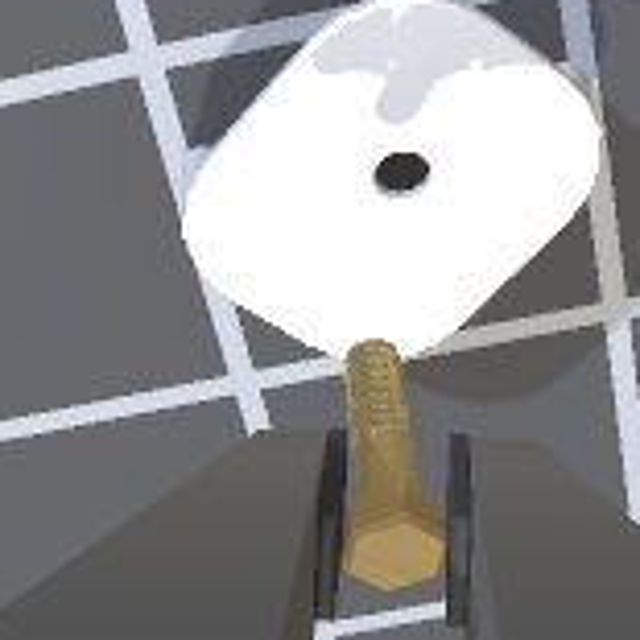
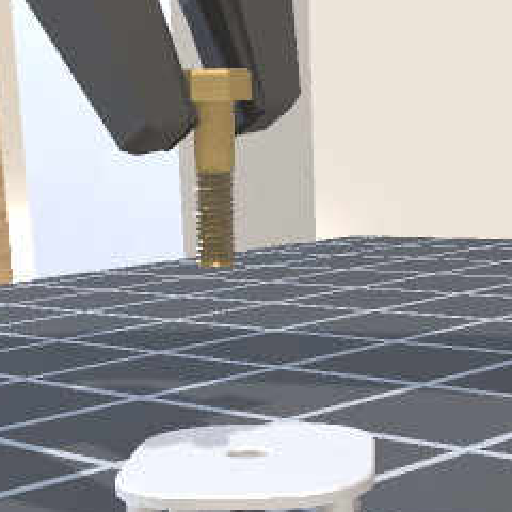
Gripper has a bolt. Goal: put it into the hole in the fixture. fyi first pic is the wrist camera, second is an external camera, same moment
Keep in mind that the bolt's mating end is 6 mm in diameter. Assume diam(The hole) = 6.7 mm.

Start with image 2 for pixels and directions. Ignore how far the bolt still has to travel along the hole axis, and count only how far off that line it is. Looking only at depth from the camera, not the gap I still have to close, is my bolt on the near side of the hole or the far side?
It's on the near side.
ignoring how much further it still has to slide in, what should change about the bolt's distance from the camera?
make it farther
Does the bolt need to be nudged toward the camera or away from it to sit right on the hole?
Away from it
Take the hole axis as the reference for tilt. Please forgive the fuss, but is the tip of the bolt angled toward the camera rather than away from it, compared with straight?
No
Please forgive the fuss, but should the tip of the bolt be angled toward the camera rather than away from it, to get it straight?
Yes
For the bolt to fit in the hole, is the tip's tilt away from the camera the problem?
Yes
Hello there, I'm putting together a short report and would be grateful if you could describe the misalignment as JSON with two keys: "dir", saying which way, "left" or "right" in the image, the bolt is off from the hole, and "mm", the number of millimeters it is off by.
{"dir": "left", "mm": 3.7}
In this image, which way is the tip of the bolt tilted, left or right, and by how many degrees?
Left, 2 degrees
